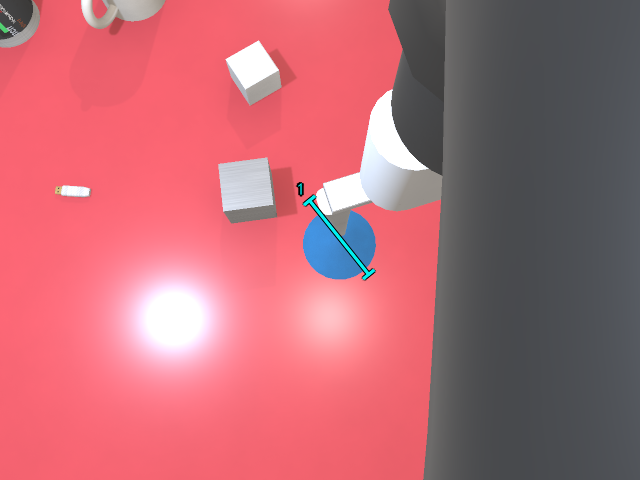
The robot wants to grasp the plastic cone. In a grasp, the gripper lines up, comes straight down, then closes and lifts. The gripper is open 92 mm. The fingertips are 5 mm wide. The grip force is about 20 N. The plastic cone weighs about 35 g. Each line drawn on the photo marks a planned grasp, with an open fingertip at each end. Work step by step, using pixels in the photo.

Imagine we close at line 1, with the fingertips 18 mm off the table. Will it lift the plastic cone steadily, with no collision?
Open fingertips: (309, 200) and (368, 274)
Way in: clear.
The fingers overlap it by 10 mm from their tips.
They meet a corner or a slope.
That's too steep for friction to hold.
Answer: No
